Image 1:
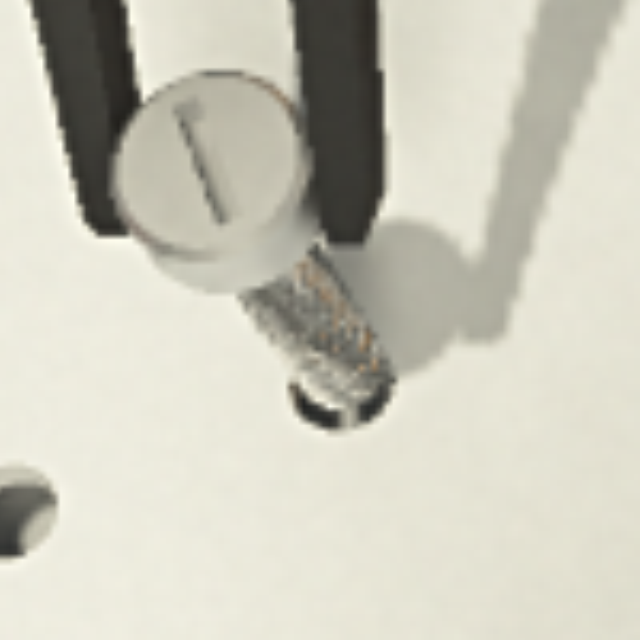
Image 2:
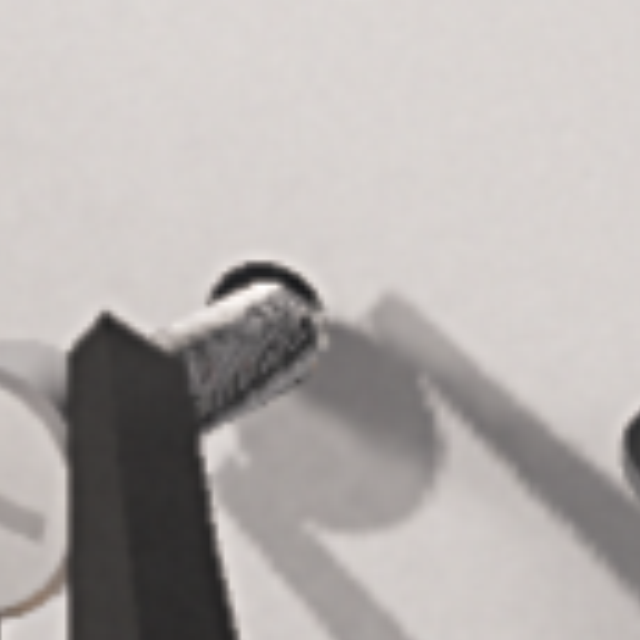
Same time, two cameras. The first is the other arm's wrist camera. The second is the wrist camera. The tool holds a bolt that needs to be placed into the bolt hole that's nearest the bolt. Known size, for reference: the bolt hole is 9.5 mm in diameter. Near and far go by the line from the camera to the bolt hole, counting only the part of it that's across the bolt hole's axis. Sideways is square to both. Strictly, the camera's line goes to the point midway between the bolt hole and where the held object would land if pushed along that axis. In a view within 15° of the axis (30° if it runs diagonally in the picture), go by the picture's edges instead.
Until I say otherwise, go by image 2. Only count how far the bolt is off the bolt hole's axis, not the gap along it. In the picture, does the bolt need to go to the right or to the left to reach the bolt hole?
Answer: It needs to go to the left.
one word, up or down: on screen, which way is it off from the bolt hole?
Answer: down
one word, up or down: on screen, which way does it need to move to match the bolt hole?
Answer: up
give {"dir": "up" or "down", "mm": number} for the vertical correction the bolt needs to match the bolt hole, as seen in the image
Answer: {"dir": "up", "mm": 0.7}
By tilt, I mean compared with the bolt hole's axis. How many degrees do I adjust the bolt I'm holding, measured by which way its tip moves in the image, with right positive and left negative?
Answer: -9°
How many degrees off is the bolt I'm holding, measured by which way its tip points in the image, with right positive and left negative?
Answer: 9°
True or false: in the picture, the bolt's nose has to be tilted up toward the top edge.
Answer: True
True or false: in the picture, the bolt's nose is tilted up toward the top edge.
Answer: False
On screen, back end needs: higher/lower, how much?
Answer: Lower, 8°
